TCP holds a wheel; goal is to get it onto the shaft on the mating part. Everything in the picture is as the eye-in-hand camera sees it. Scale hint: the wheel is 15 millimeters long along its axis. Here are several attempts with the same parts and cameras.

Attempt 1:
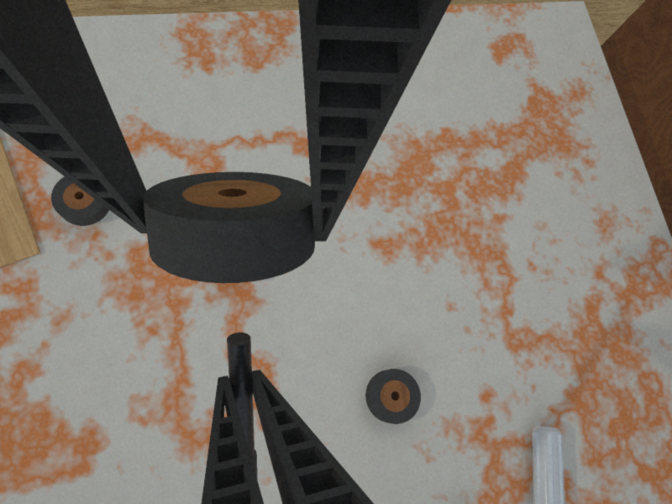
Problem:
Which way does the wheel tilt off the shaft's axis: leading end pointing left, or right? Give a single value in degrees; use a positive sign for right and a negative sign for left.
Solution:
0

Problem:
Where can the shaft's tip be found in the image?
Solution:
(238, 338)

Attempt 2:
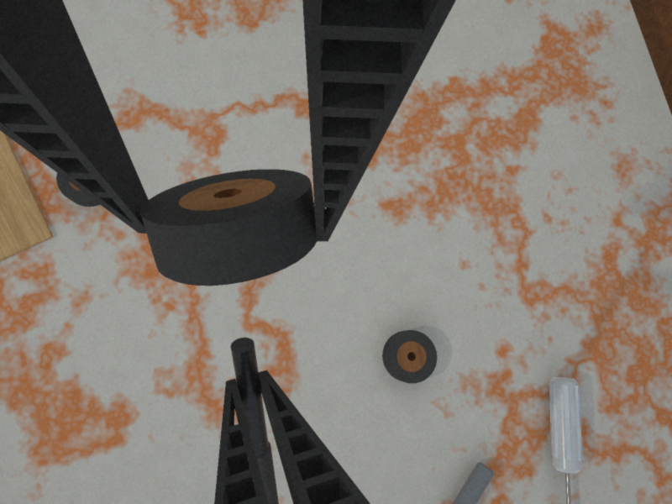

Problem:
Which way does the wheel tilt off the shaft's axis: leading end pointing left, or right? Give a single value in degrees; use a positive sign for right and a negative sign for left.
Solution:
3

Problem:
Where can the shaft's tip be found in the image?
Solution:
(242, 344)
